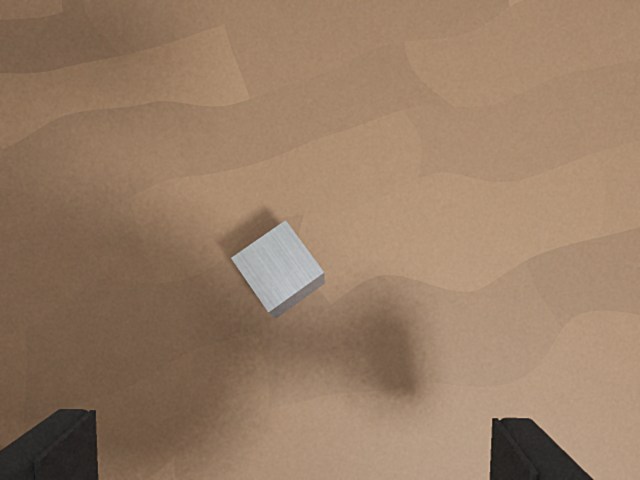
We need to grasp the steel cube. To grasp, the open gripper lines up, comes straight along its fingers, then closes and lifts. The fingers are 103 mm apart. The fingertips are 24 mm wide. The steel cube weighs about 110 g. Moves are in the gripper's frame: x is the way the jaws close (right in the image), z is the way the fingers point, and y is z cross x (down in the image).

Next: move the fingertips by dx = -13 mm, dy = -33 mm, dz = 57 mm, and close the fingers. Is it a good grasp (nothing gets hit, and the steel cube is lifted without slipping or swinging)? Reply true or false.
true

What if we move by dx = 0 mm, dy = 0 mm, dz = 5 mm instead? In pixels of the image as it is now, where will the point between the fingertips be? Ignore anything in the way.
(293, 447)
